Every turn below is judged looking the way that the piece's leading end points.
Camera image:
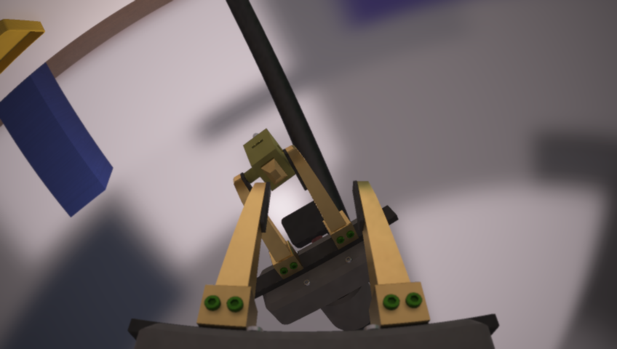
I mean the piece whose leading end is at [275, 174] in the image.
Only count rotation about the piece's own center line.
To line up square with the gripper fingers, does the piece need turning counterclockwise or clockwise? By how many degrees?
8 degrees counterclockwise
